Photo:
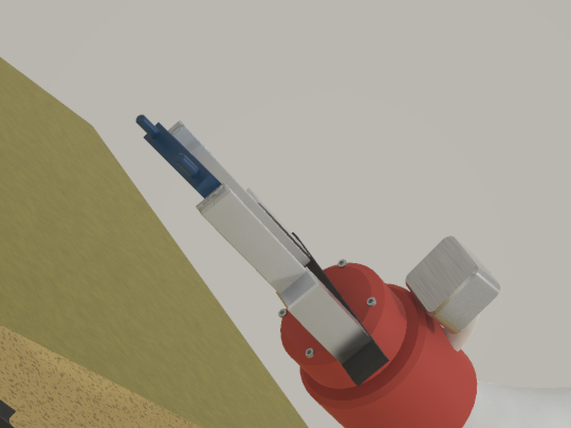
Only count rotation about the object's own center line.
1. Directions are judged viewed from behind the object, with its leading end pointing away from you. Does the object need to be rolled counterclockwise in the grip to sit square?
Yes
